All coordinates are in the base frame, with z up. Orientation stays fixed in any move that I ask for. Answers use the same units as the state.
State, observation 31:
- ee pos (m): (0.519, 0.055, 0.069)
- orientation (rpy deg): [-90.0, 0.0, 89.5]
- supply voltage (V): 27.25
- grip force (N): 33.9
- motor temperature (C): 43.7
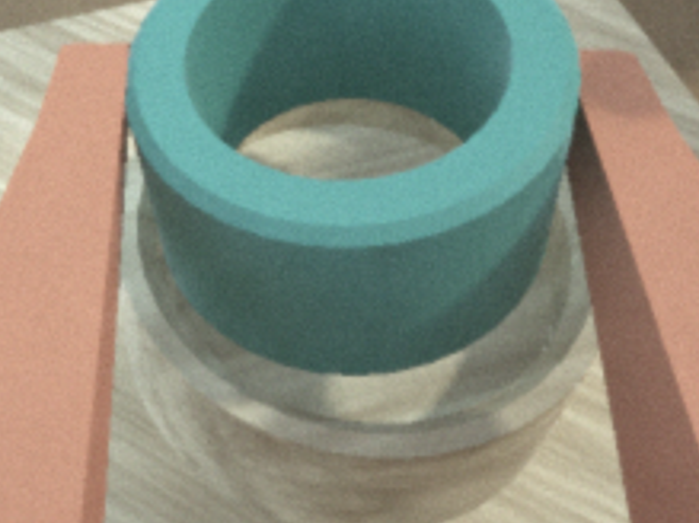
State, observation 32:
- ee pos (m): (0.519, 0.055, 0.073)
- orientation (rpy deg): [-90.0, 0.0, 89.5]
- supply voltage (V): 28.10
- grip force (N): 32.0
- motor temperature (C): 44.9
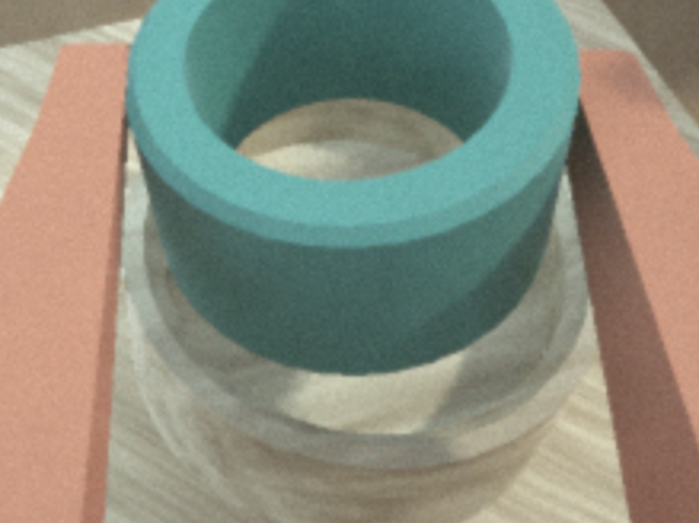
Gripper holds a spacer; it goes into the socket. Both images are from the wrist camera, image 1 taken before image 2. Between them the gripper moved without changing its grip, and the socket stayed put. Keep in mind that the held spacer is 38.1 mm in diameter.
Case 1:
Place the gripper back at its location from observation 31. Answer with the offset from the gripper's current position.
(0.000, 0.000, -0.004)
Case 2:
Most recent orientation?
[-90.0, 0.0, 89.5]
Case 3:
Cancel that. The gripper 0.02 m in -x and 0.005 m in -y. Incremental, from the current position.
(-0.020, -0.005, 0.000)
